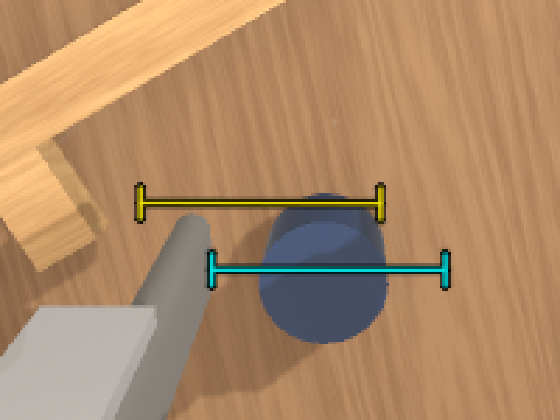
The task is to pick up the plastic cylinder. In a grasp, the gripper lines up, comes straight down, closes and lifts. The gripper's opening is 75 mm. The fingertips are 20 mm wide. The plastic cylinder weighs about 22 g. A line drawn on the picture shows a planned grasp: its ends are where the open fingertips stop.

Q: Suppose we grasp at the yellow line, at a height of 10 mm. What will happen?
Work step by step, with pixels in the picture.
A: Open fingertips: [140, 202] and [380, 203]
Way in: clear.
The fingers overlap it by 10 mm from their tips.
They only catch its edge, so the first finger pushes it aside.
Answer: A finger catches its edge, and pushes it aside.
